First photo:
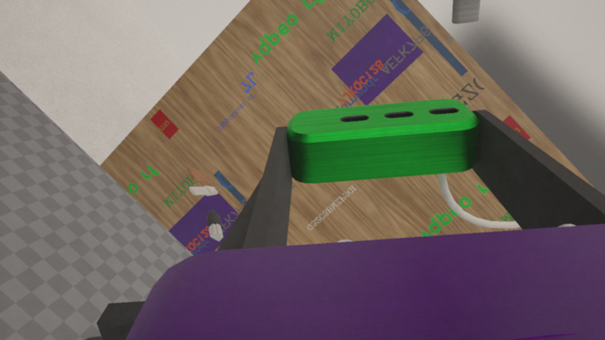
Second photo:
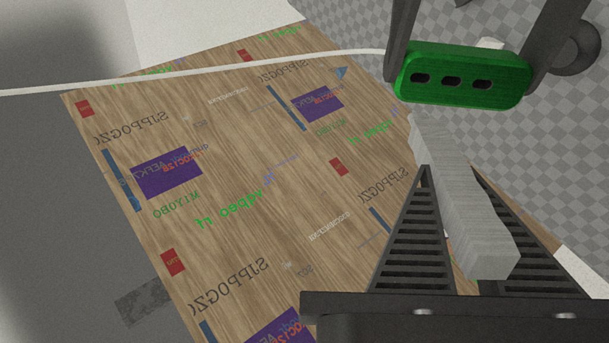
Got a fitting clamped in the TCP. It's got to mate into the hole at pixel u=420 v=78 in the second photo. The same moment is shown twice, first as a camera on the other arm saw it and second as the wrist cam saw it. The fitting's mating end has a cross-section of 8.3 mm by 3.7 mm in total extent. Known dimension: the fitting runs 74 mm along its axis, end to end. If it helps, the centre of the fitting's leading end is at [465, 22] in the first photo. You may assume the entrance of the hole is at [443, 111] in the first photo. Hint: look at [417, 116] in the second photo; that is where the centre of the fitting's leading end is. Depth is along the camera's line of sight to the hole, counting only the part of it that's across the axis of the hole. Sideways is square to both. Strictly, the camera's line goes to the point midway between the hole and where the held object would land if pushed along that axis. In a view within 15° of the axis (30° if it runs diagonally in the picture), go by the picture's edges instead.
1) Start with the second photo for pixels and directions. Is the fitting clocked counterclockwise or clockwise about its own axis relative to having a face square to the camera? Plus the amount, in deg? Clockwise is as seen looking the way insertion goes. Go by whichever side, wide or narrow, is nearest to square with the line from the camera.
34 degrees clockwise

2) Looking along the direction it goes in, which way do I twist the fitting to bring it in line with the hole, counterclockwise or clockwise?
Twist it 5° clockwise.

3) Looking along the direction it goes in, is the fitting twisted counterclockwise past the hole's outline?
Yes.

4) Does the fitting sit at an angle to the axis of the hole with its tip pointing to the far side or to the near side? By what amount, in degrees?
1 degree to the near side

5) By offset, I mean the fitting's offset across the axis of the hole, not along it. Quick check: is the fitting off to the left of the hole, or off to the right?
It's off to the left.

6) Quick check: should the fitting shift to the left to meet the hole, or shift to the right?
It should shift to the right.
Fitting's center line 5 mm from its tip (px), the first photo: [466, 5]
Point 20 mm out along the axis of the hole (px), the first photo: [447, 50]
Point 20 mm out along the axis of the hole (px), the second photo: [432, 97]
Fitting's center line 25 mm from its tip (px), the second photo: [435, 151]
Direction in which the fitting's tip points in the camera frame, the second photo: [-0.01, -0.63, 0.78]
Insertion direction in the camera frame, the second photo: [0.00, -0.61, 0.79]
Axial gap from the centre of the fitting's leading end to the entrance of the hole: 27 mm
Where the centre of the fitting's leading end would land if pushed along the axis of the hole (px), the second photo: [403, 88]
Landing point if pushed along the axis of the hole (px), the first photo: [458, 103]
